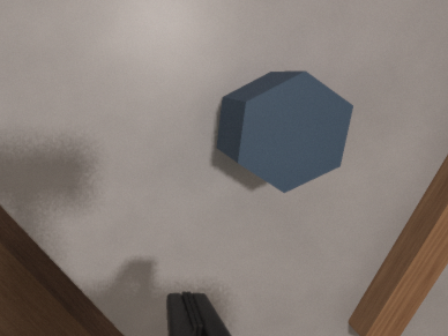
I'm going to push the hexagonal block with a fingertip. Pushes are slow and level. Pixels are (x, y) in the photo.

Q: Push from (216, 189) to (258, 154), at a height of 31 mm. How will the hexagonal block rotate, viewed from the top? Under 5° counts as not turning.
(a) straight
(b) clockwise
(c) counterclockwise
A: a
